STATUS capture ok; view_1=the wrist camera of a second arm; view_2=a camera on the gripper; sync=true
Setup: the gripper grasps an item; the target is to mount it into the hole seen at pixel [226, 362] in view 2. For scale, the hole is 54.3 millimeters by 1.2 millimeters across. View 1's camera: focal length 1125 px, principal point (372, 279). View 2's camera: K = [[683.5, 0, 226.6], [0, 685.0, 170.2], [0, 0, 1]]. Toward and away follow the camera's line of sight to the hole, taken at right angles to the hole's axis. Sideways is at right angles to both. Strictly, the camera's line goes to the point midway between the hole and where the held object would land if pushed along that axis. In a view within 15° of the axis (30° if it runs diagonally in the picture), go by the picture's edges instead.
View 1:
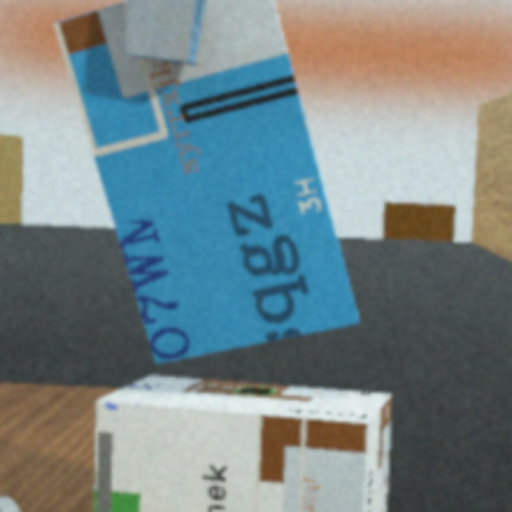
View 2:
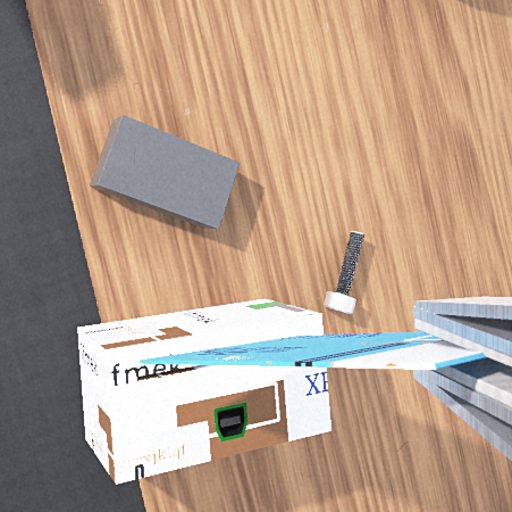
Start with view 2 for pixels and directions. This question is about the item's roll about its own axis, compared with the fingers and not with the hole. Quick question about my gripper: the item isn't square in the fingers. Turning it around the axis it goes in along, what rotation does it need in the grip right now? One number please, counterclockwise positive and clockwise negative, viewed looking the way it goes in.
2°
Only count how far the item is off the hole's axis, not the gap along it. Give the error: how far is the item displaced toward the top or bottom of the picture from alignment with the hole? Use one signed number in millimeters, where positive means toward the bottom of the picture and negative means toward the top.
-3.4 mm
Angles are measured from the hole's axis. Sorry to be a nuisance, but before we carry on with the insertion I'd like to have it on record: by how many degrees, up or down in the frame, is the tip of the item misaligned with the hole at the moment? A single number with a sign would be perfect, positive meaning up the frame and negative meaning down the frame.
-15°
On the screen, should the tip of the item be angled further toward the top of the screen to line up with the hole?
Yes
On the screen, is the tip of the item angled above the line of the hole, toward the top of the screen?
No
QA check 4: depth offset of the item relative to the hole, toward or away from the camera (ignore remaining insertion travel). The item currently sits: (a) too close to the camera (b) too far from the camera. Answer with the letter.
a
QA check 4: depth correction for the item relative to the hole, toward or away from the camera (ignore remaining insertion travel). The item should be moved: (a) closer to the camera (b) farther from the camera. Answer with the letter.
b
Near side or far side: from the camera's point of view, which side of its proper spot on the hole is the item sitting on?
Near side
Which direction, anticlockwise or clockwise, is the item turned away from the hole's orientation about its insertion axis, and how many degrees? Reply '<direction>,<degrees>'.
clockwise,4
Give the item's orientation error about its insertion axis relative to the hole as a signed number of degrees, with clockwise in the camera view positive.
4°
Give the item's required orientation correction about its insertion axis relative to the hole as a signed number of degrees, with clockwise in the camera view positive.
-4°
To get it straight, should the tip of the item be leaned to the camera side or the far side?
Lean it 9° to the far side.
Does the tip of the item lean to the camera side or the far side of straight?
It leans to the camera side, by 9°.
